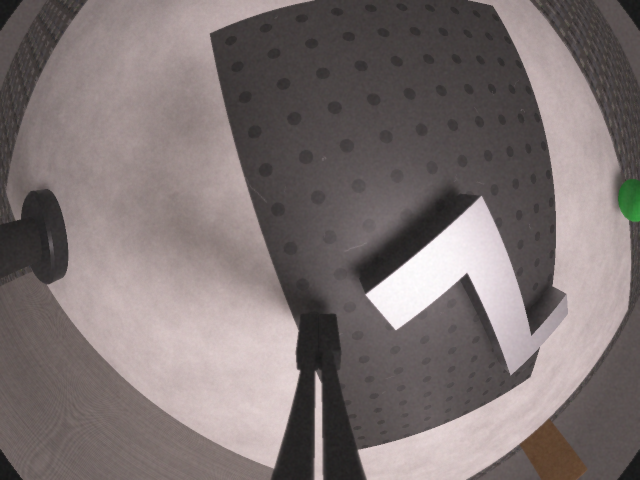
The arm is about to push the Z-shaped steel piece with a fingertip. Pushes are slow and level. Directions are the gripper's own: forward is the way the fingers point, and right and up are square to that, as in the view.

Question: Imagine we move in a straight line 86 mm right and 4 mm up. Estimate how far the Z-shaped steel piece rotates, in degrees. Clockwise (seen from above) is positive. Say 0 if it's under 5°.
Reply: 0
